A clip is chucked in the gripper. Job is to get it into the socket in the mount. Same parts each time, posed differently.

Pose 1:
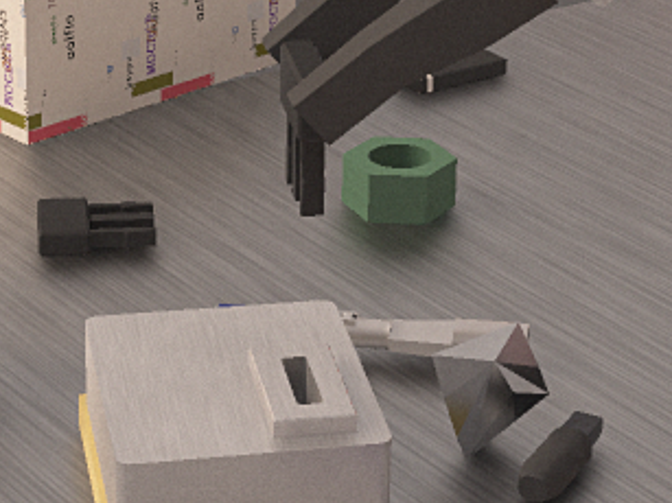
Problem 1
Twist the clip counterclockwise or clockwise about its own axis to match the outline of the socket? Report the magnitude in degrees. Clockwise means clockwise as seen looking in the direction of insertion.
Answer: 0 degrees

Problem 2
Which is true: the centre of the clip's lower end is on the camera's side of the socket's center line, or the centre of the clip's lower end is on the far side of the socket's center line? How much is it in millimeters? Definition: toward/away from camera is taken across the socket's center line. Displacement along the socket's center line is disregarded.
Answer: 0.0 mm

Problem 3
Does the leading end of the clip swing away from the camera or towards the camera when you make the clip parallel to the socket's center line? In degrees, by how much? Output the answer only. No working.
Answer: 0 degrees

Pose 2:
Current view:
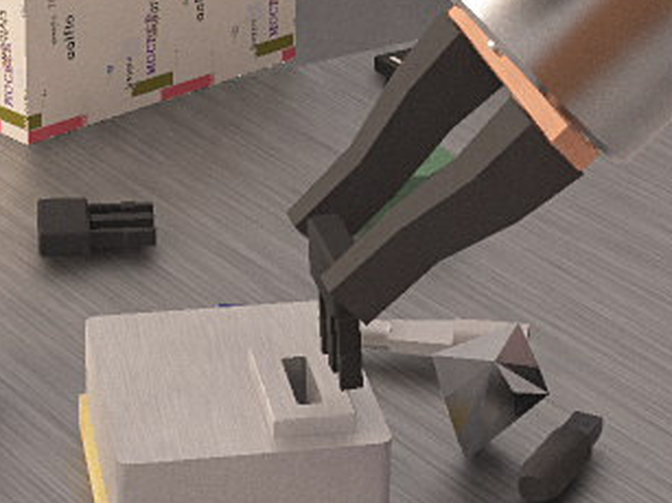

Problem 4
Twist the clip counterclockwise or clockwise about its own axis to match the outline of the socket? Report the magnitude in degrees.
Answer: clockwise, 3 degrees

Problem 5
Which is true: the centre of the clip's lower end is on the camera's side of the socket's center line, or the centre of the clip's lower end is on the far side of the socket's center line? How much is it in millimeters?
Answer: camera's side, 8.9 mm

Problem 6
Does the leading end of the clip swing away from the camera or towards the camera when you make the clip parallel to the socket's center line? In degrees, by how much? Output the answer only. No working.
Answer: towards, 1 degree

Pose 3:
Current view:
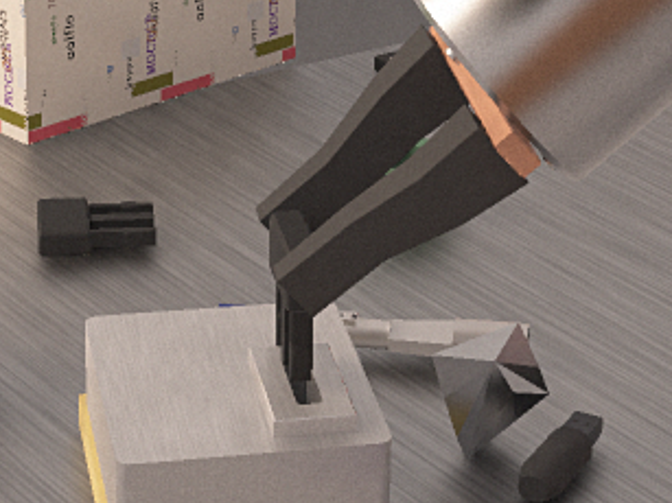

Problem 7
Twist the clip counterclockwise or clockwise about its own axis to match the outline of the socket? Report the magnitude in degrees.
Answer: clockwise, 1 degree

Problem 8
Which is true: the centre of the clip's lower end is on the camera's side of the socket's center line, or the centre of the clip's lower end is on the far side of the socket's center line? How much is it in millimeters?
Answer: far side, 9.9 mm

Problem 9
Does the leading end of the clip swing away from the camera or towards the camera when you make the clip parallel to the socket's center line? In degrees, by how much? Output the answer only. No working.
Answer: 0 degrees

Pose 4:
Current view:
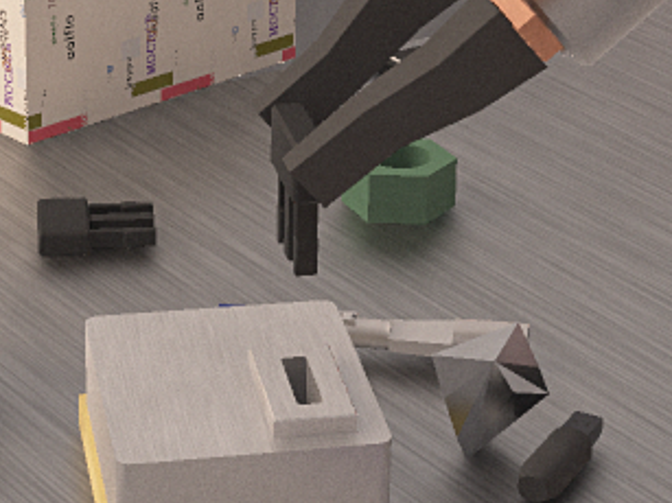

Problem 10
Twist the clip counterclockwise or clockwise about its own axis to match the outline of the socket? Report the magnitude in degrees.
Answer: clockwise, 2 degrees

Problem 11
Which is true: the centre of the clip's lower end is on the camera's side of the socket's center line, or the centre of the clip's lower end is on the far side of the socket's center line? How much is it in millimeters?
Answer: far side, 8.5 mm

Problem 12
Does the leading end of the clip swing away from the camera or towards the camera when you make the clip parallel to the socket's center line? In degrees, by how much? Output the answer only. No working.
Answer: 0 degrees

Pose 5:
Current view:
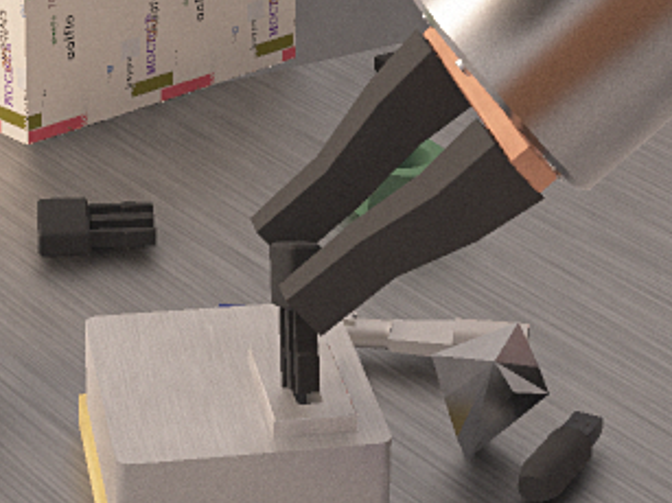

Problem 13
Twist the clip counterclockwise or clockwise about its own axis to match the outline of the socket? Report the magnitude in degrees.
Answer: clockwise, 1 degree

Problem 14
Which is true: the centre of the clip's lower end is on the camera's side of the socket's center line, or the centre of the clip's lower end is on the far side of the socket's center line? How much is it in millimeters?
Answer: camera's side, 13.8 mm

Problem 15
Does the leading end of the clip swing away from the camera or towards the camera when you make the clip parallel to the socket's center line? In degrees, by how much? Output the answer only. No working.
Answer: away, 23 degrees
